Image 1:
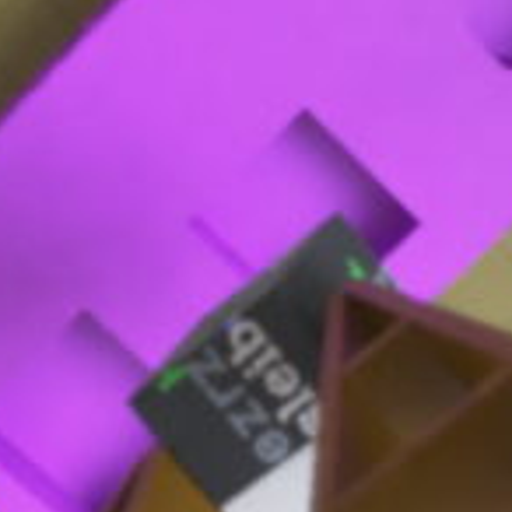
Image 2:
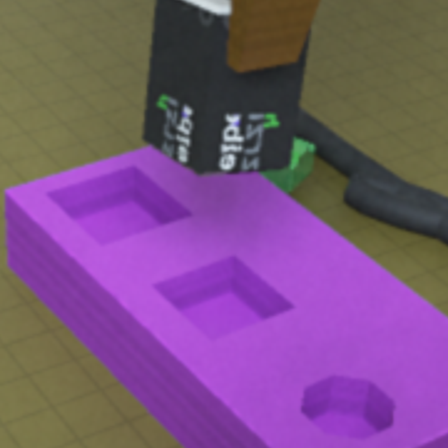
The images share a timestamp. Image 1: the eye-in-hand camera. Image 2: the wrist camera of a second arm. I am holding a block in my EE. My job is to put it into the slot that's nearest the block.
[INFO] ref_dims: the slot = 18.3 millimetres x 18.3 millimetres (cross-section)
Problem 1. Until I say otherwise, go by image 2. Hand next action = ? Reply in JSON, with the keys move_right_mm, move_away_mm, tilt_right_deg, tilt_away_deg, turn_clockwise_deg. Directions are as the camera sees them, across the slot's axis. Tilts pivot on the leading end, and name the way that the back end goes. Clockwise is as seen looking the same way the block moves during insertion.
{"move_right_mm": 3.2, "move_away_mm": 0.9, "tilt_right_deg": -2, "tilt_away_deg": -14, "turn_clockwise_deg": -4}

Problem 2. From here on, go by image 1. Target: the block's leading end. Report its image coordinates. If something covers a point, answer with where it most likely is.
(328, 333)

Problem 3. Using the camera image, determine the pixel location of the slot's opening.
(304, 224)

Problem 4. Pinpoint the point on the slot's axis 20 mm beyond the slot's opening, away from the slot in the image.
(312, 277)

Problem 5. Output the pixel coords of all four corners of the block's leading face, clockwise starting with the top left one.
(214, 317), (338, 219), (445, 350), (318, 442)

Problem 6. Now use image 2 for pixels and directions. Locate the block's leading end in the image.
(215, 157)

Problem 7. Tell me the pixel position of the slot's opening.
(223, 296)

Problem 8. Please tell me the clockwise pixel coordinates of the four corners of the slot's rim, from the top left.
(150, 285), (234, 255), (296, 307), (211, 341)

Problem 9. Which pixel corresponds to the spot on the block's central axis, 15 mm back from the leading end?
(226, 64)

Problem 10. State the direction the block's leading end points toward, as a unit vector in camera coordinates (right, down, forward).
[-0.12, 0.89, 0.44]

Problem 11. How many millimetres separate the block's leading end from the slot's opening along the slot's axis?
28 mm

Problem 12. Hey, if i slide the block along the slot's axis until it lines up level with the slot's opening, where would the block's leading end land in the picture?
(204, 297)

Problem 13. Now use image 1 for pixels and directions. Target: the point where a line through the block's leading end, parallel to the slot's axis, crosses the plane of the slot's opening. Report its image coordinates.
(315, 251)
